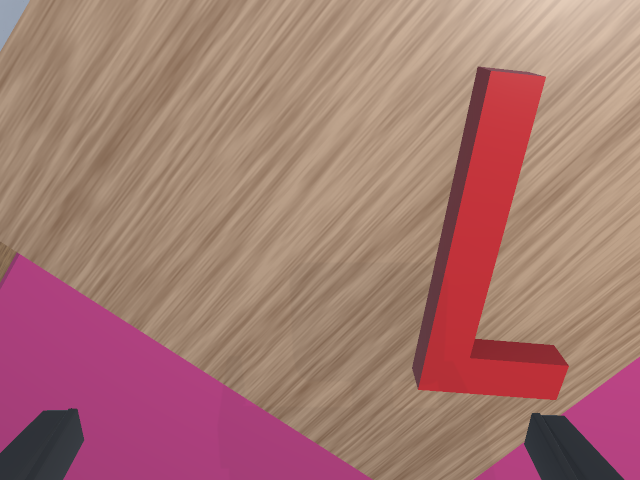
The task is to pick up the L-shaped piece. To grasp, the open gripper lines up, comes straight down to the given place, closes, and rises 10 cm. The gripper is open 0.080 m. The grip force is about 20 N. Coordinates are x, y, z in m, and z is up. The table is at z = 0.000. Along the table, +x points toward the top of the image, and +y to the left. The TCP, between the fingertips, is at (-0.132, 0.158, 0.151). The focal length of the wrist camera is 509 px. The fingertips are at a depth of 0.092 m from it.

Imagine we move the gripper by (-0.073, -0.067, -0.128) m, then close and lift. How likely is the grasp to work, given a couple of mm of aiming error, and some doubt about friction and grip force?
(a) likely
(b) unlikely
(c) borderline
b

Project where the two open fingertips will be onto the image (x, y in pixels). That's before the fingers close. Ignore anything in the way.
(368, 341) and (538, 343)

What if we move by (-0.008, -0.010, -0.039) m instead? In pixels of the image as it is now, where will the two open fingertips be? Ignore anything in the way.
(191, 334) and (502, 338)

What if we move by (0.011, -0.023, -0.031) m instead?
(233, 283) and (585, 288)

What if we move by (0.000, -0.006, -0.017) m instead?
(143, 362) and (523, 367)
